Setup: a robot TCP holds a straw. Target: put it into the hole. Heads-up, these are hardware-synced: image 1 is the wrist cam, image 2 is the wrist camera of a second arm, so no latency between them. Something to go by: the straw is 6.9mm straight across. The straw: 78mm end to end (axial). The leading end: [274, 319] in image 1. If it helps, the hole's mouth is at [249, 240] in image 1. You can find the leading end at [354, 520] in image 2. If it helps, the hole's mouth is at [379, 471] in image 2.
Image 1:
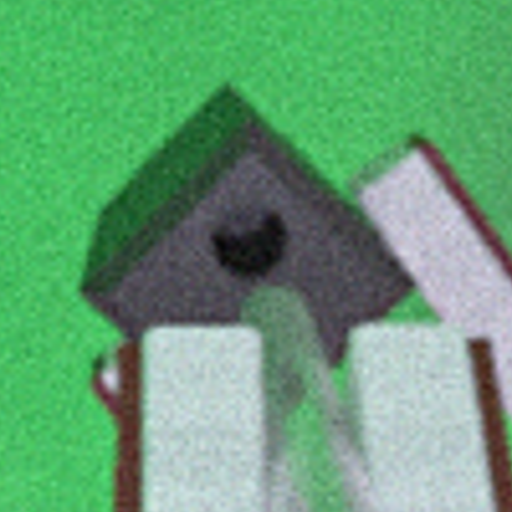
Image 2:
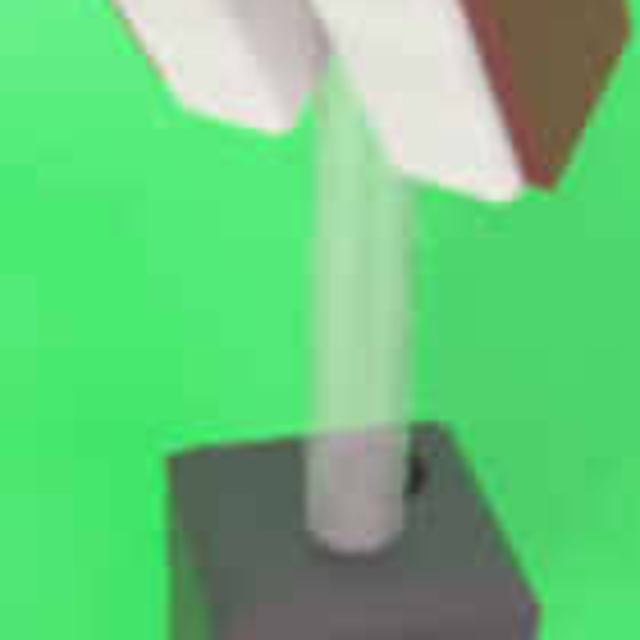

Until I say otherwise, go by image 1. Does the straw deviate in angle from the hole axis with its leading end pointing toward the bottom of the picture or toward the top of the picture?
up

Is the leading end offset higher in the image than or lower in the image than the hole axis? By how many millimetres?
7.7 mm lower

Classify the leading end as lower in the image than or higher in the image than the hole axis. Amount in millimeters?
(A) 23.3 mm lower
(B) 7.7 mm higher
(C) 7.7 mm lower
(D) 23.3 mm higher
C
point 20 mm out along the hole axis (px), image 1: [260, 273]
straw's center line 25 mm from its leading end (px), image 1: [291, 385]
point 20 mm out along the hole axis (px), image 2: [394, 245]
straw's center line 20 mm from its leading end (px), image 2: [362, 289]
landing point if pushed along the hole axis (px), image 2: [353, 533]
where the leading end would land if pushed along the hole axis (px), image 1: [273, 317]
